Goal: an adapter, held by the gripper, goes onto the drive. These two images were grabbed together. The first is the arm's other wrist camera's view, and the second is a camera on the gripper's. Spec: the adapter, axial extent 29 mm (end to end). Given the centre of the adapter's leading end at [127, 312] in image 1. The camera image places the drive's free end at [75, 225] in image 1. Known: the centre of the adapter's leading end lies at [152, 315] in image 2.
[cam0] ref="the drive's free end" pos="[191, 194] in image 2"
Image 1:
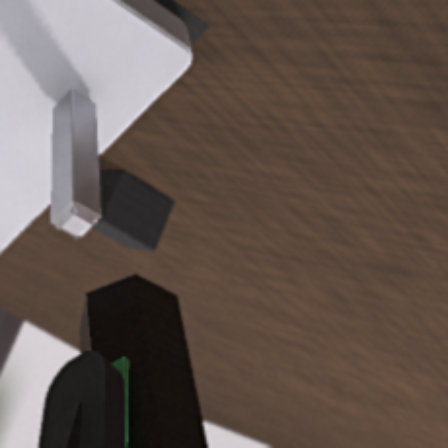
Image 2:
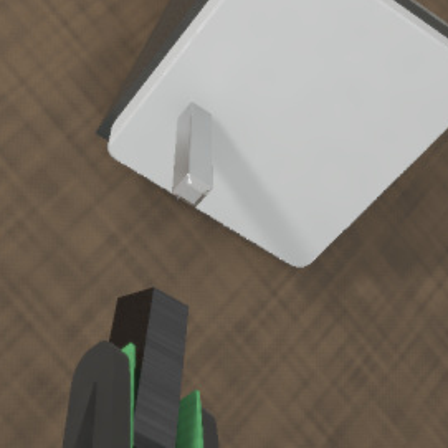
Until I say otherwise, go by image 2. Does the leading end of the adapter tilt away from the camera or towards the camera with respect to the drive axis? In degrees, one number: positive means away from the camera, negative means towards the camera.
-3
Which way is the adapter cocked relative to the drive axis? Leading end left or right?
right
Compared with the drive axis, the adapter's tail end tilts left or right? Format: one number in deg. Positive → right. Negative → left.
-3
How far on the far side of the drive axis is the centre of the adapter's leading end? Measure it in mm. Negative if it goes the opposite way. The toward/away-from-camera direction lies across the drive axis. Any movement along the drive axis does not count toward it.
8.9
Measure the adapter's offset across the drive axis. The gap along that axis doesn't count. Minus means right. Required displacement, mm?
-6.2 mm
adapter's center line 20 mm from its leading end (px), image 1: [144, 431]
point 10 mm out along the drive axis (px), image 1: [76, 269]
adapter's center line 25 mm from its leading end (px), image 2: [134, 437]
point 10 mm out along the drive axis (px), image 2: [190, 224]
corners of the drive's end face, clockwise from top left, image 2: [188, 180], [209, 192], [194, 208], [174, 196]
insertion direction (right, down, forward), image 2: [0.07, -0.43, 0.90]
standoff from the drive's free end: 26.1 mm
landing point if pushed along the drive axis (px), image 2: [160, 226]
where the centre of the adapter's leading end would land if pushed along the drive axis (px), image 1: [119, 187]
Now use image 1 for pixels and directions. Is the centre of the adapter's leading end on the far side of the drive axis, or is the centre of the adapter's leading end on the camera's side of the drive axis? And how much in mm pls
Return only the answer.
camera's side, 7.9 mm
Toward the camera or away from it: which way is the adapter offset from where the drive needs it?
Toward
